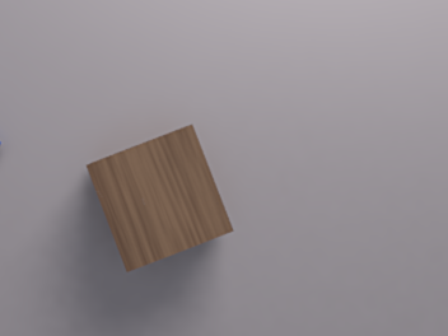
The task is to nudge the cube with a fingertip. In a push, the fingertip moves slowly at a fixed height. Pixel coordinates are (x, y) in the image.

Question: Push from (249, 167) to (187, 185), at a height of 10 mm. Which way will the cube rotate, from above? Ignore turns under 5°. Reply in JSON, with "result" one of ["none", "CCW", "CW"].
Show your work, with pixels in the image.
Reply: In the image, it goes mostly left.
The center of mass is at (158, 195).
The push's line passes through the center of mass.
Pushing left, through the center of mass, slides it with almost no turn.
Answer: {"result": "none"}
